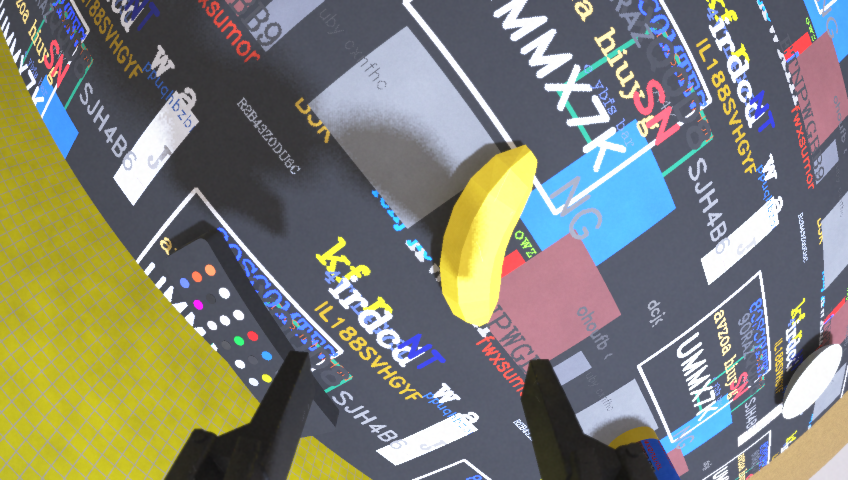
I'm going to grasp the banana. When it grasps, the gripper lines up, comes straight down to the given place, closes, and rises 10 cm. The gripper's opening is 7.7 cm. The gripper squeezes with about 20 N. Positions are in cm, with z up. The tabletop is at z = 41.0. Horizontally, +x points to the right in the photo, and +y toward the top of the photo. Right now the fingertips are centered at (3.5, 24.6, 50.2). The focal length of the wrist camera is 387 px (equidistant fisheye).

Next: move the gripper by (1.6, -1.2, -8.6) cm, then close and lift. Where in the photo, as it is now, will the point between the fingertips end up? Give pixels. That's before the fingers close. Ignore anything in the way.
(451, 293)

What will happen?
It's held firmly, and lifts cleanly.

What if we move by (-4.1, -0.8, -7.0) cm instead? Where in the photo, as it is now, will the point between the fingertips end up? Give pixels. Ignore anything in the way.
(343, 300)

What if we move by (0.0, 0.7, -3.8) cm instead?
(420, 307)
